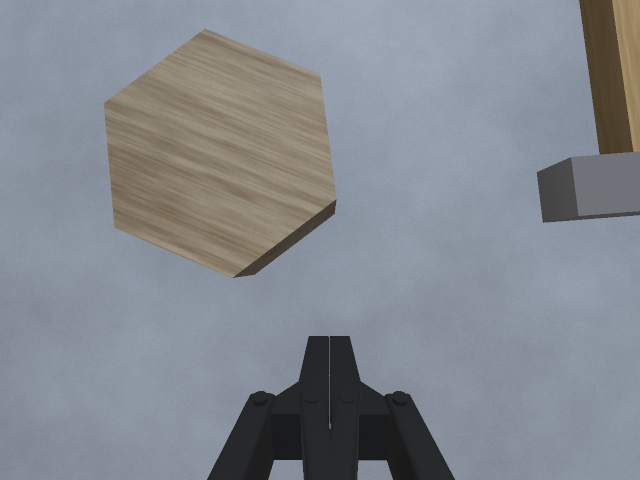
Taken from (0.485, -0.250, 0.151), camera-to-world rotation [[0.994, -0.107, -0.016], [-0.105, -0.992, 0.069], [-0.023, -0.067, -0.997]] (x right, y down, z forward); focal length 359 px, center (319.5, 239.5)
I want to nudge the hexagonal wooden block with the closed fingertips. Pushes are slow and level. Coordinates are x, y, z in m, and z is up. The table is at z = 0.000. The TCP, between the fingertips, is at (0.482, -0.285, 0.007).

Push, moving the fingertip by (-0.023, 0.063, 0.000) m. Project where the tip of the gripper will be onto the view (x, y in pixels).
(256, 203)

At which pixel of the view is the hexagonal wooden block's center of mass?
(232, 164)

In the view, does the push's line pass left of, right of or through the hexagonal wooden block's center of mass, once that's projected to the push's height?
Through it

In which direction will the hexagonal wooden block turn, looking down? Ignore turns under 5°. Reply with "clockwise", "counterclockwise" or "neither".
neither

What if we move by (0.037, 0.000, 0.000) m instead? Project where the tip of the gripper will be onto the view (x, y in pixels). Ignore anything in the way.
(422, 345)

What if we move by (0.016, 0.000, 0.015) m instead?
(373, 361)

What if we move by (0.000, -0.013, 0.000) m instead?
(332, 387)
